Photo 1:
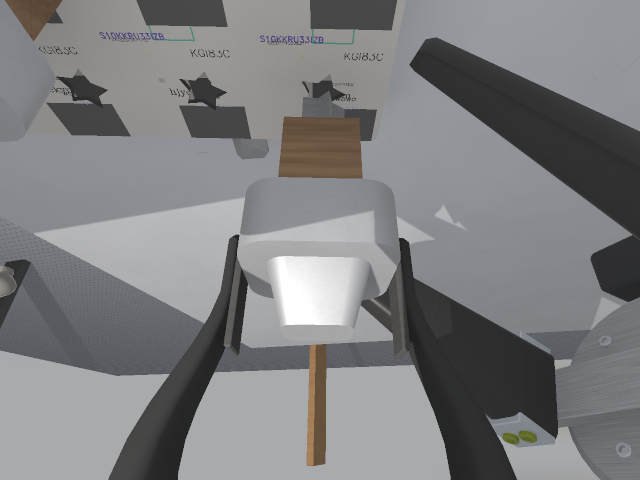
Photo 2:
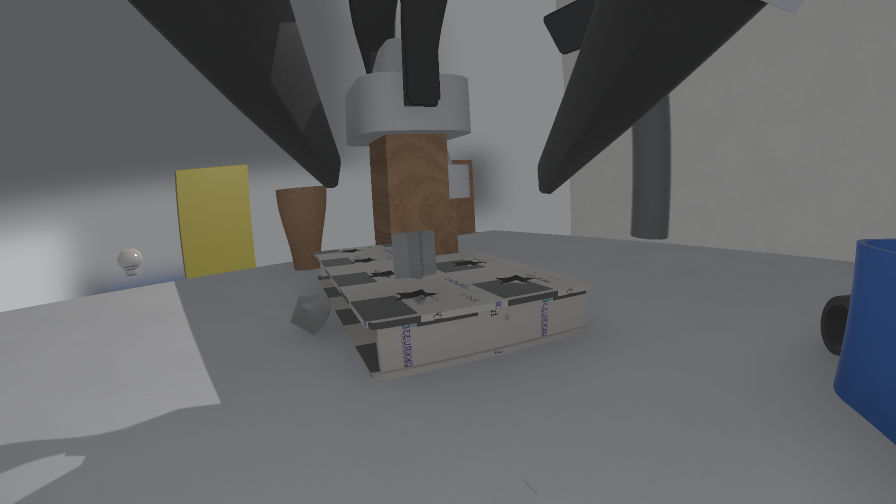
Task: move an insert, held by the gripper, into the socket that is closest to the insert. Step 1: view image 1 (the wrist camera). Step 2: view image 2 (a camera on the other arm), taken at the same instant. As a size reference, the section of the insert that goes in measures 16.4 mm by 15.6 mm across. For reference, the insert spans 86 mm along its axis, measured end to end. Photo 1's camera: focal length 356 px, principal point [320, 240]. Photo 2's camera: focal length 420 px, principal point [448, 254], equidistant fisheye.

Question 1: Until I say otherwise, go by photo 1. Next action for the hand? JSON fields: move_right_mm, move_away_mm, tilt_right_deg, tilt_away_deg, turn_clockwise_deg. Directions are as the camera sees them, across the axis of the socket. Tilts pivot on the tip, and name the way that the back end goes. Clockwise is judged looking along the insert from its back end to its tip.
{"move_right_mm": 0.0, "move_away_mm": 0.0, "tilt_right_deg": 0, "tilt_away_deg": 0, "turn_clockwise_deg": 0}
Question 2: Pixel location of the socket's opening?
[322, 94]
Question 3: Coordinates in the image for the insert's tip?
[321, 107]
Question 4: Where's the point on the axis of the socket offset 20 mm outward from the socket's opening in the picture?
[321, 130]
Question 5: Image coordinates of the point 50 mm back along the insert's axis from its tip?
[319, 217]
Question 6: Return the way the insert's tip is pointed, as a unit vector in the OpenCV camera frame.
[0.02, -0.87, 0.50]
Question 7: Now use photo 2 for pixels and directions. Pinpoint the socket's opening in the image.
[415, 295]
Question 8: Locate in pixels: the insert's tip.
[413, 275]
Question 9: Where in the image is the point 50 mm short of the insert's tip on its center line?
[405, 140]
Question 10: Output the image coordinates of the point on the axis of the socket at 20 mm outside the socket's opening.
[411, 242]
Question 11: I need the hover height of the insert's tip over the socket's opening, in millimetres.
8 mm
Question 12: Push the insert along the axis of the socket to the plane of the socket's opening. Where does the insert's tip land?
[415, 295]
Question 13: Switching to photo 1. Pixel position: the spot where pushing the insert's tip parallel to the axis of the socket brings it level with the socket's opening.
[322, 94]
